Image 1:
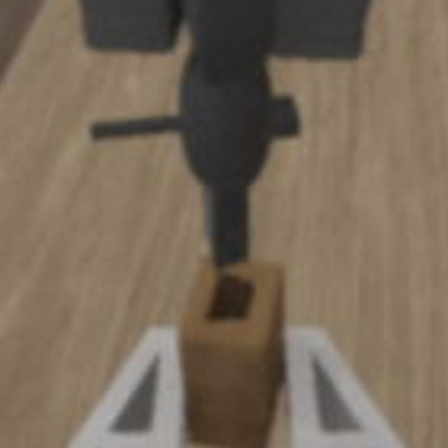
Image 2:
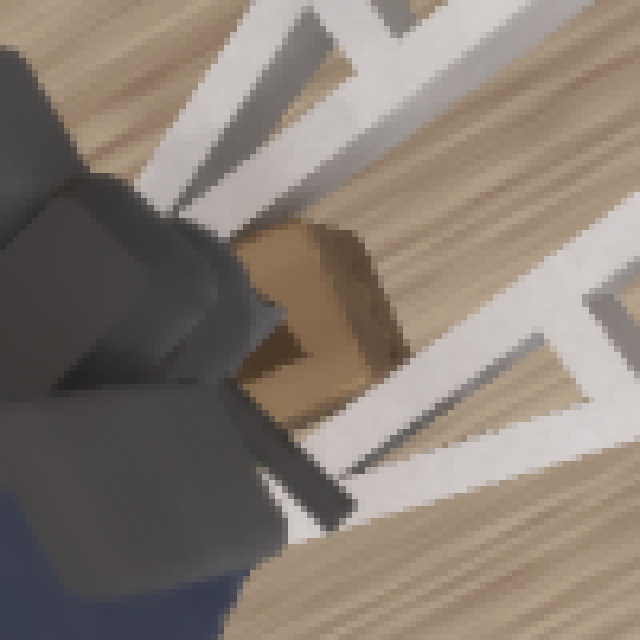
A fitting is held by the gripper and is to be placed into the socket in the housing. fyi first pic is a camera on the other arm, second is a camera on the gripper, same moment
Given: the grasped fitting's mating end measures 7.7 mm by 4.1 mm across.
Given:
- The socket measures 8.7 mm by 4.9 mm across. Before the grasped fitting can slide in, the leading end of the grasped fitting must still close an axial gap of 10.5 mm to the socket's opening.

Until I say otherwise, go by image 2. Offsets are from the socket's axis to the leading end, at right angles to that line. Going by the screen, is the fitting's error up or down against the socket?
The error is up on the screen.
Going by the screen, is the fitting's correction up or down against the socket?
The correction is down on the screen.
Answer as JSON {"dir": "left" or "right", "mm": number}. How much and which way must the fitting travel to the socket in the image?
{"dir": "left", "mm": 2}
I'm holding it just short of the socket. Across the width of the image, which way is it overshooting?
To the right.
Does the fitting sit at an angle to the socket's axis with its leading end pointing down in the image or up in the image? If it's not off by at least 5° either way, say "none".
none
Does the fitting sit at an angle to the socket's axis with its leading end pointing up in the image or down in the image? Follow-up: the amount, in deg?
down, 2°
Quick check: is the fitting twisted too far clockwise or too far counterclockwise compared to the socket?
counterclockwise
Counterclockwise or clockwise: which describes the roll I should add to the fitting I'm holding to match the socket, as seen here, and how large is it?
Clockwise, 22°.
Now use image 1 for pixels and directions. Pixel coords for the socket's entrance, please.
(232, 297)
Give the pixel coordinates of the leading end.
(226, 246)
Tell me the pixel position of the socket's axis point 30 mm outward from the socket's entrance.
(225, 101)
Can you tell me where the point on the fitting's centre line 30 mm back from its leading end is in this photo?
(225, 28)
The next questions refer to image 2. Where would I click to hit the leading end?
(216, 335)
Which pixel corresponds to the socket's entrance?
(224, 346)
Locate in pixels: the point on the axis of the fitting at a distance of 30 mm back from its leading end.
(95, 310)
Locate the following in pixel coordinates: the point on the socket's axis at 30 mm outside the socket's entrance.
(109, 346)
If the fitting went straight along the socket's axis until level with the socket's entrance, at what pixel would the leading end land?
(250, 335)
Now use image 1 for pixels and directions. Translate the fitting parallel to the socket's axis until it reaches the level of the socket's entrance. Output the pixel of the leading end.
(229, 307)
